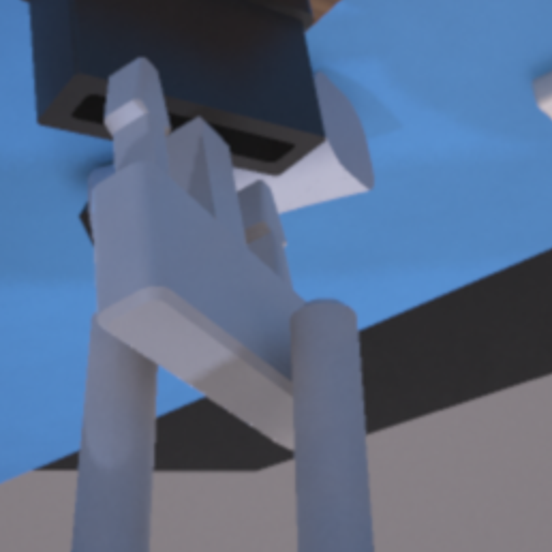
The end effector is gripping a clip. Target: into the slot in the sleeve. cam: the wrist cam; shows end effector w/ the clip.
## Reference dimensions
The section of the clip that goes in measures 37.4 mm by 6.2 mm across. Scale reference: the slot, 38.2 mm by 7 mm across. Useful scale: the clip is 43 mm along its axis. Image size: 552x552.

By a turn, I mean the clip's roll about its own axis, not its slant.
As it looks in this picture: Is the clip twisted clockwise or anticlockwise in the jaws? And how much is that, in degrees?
32° anticlockwise
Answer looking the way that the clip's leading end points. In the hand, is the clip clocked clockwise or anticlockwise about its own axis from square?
anticlockwise
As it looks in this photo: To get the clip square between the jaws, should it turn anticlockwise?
no
